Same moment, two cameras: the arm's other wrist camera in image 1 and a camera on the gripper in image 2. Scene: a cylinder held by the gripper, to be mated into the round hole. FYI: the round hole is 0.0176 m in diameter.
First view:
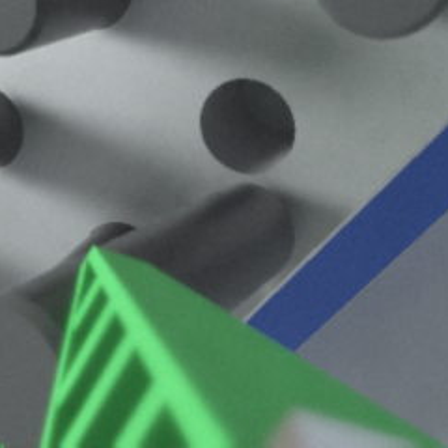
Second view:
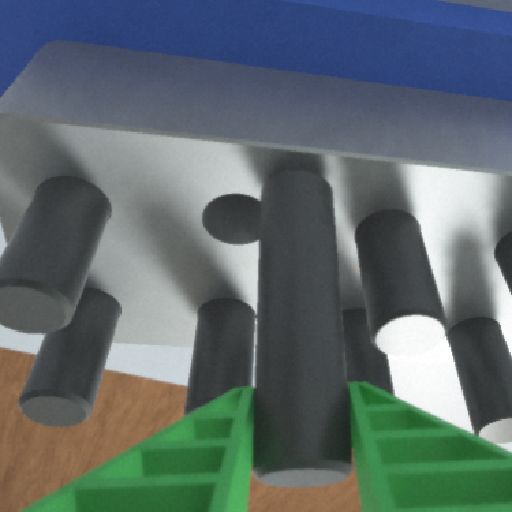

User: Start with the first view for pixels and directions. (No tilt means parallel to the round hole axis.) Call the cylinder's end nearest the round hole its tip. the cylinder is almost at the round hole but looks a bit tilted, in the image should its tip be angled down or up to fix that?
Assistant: its tip should be angled up.
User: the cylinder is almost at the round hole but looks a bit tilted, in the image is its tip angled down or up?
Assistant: its tip is angled down.
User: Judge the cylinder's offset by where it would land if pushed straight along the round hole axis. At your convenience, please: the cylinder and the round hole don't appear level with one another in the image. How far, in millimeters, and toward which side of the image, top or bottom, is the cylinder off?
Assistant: Toward the bottom, 18.2 mm
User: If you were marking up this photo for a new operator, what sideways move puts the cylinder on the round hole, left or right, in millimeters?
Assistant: Left, 1.7 mm
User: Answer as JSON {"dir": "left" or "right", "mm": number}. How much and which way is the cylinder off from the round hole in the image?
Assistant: {"dir": "right", "mm": 1.7}
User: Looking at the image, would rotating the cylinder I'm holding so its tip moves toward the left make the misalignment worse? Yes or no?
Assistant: No
